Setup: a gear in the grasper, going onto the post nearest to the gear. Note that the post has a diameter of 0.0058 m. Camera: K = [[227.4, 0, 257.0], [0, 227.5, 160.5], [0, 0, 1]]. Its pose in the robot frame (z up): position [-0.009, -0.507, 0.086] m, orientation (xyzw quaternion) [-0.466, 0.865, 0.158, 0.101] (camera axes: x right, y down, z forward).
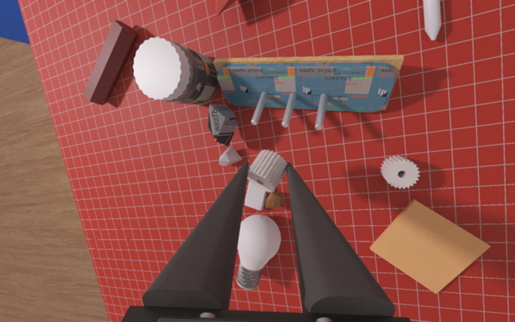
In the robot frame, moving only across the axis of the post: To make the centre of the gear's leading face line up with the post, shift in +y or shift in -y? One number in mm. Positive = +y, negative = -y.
-5
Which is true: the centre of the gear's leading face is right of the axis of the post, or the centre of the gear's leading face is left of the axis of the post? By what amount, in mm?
left, 1 mm
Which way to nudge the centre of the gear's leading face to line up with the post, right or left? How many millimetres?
right, 1 mm
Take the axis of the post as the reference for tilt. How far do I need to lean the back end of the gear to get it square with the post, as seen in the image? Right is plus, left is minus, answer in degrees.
14.7°
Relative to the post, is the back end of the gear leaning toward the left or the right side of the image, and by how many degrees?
Toward the left side, 14.7 degrees
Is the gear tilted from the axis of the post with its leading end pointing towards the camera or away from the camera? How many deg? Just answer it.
towards, 1.7 deg
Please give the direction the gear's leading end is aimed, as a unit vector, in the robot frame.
[0.36, -0.61, -0.71]
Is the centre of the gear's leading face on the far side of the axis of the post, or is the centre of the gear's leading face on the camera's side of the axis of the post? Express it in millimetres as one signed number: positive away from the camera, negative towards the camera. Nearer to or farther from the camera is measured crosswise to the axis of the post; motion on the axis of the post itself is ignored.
7
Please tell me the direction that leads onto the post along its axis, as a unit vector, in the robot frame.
[0.56, -0.45, -0.70]
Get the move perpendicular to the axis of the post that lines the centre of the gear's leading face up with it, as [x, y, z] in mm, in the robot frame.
[1.5, -4.8, 4.3]
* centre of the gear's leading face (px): [273, 160]
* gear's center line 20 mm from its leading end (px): [260, 181]
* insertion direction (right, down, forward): [0.27, -0.82, 0.50]
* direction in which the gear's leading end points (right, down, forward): [0.50, -0.74, 0.44]
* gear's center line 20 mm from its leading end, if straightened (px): [267, 183]
